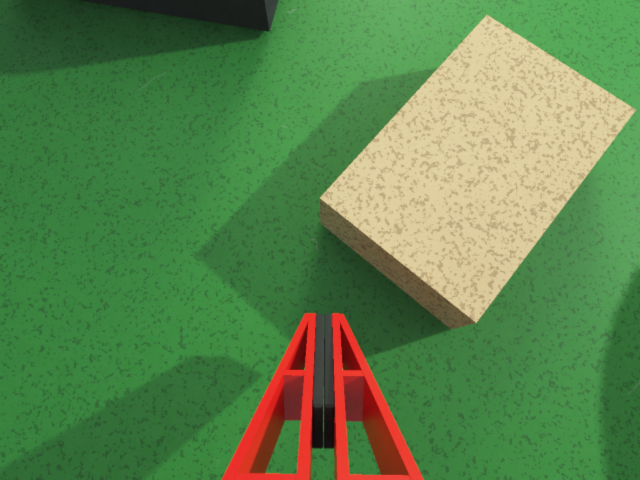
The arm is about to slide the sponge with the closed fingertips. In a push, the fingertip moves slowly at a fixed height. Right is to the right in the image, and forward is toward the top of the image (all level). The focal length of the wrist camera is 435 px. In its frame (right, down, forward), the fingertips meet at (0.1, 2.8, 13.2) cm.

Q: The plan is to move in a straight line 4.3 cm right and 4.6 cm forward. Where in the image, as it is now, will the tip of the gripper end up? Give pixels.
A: (454, 188)

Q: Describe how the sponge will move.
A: It slides along with almost no turn.
